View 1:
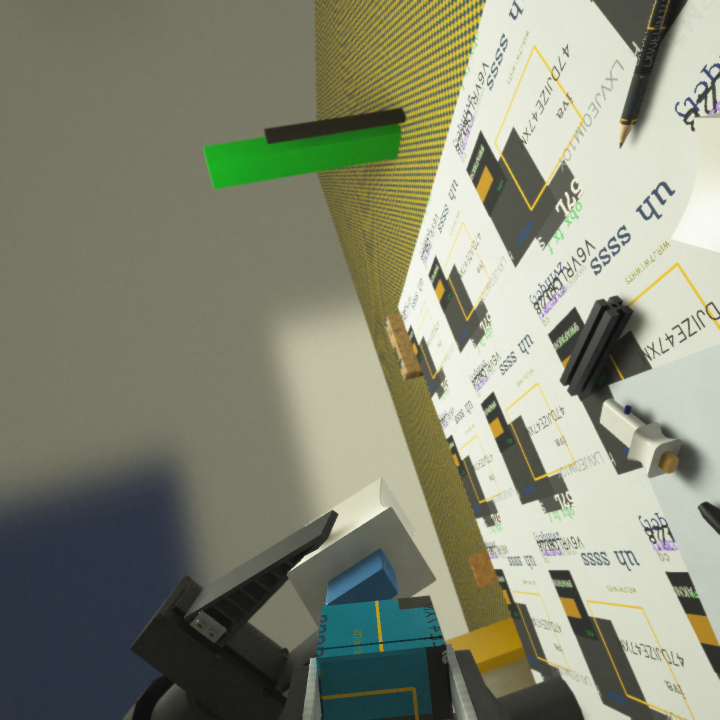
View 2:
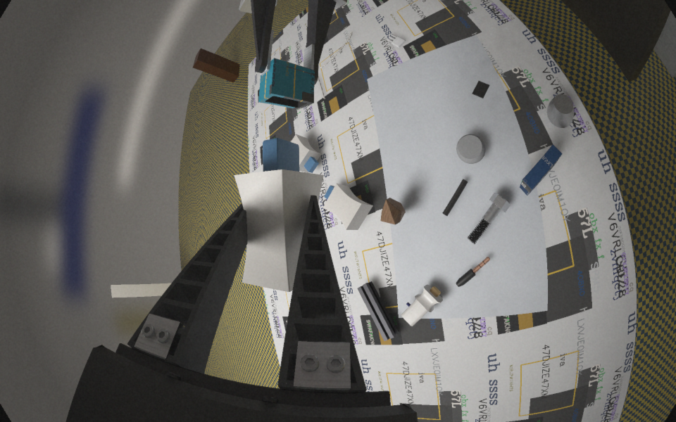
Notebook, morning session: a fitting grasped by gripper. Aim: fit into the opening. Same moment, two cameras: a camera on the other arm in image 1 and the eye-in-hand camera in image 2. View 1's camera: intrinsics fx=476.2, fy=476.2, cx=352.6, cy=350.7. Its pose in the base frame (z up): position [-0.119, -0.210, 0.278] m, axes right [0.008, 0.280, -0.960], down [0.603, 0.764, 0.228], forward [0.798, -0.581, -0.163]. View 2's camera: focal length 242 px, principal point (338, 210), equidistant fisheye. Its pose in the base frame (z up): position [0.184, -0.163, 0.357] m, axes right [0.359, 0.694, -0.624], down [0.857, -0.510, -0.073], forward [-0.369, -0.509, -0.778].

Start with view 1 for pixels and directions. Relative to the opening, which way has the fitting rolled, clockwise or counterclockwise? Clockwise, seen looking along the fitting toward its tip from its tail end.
clockwise
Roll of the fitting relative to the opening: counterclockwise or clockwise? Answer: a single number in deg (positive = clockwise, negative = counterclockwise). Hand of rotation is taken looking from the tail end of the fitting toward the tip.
26
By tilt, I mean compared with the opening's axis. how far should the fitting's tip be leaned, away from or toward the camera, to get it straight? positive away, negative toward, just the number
+3°
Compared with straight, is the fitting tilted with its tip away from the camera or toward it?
It's tilted with its tip toward the camera.
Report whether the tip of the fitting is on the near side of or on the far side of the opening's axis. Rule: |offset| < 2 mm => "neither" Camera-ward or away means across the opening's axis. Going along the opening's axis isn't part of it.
far side
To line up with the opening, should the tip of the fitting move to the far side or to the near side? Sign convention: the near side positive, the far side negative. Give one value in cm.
0.5
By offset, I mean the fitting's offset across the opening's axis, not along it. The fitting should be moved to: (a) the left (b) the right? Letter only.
b
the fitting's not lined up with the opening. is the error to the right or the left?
to the left
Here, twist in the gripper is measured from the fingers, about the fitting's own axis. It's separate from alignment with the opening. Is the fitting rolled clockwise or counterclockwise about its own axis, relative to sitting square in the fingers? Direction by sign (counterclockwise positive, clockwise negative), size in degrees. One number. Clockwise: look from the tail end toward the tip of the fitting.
21
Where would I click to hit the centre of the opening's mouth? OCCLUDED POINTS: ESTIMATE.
(379, 631)
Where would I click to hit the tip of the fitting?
(362, 599)
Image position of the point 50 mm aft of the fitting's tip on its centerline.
(360, 552)
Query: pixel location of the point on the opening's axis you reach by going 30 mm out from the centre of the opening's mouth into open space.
(374, 586)
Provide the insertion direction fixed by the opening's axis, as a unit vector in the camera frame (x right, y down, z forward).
[0.00, -0.03, -1.00]
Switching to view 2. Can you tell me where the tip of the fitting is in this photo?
(281, 142)
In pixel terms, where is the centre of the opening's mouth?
(286, 102)
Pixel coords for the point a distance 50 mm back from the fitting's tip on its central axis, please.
(283, 220)
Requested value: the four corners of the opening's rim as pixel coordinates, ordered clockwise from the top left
(264, 101), (273, 95), (308, 103), (297, 107)
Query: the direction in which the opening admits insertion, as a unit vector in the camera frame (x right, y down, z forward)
[0.00, -0.99, -0.10]
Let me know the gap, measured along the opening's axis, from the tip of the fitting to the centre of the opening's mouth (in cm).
3.0 cm
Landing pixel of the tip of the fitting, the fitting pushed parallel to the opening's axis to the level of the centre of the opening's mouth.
(283, 99)
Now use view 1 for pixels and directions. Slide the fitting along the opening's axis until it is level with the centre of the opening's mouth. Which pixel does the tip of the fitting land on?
(364, 647)
